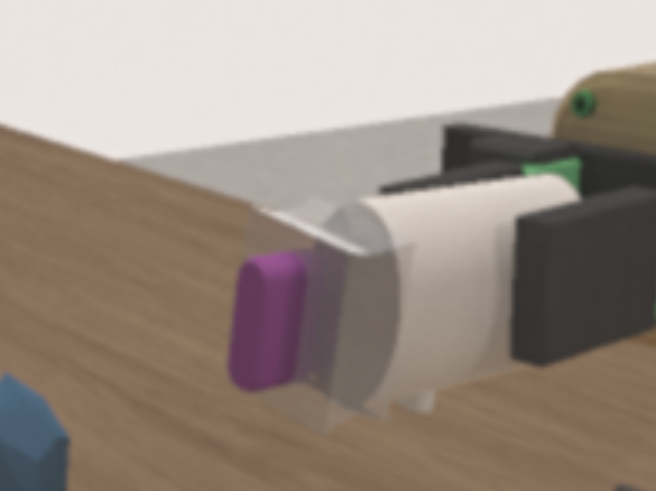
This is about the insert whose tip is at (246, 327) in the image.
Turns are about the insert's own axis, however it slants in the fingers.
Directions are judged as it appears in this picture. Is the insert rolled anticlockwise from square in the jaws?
no
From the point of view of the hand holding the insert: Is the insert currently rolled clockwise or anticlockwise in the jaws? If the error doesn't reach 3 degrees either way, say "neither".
anticlockwise
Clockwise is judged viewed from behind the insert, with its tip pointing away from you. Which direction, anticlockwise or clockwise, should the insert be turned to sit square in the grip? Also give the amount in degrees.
7 degrees clockwise
